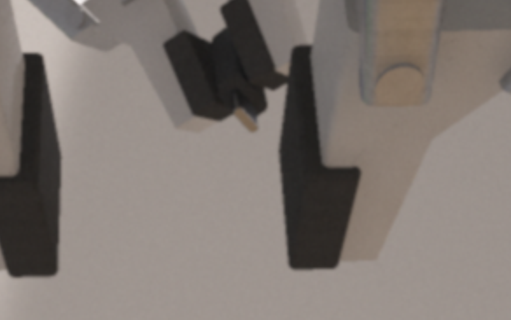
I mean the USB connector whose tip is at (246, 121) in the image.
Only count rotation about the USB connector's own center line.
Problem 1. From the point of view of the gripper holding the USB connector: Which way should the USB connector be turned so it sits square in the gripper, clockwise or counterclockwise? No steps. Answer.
Counterclockwise
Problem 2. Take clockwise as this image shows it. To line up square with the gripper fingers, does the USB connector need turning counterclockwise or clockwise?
Clockwise
